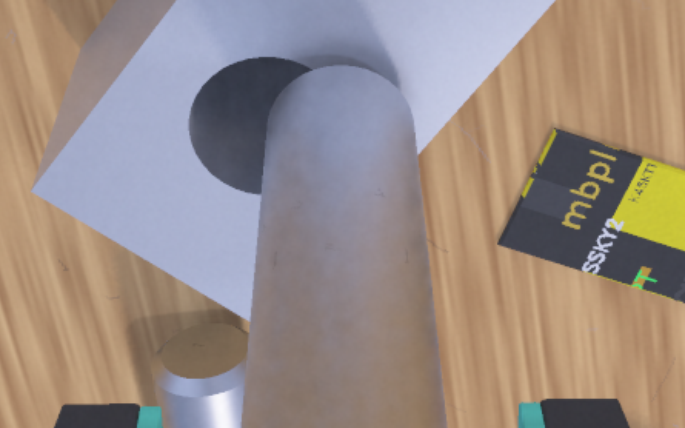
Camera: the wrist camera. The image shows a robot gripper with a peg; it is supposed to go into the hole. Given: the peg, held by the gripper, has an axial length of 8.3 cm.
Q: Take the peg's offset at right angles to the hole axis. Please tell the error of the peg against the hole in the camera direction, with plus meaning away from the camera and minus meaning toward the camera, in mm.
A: -2 mm
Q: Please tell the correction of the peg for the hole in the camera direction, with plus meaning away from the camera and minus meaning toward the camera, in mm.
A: +2 mm
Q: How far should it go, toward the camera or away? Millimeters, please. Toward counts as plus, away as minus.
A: -2 mm
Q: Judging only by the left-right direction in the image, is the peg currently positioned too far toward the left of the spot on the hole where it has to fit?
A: No
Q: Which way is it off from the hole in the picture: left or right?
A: Right
